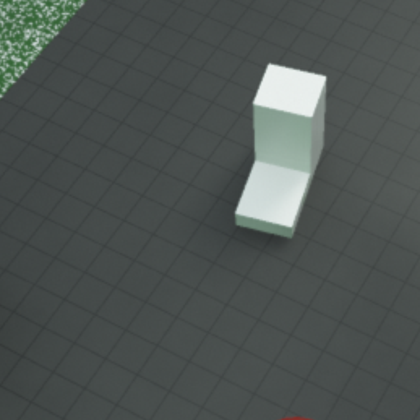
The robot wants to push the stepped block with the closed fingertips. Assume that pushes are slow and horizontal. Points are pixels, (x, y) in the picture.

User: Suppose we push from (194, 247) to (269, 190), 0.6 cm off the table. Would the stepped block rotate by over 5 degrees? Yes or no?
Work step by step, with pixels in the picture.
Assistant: In the picture, it goes mostly right.
The center of mass is at (286, 140). Projected to the push's height, it's at (286, 162).
The push's line passes below the center of mass.
Pushing right, below the center of mass, turns it counterclockwise.
Answer: Yes
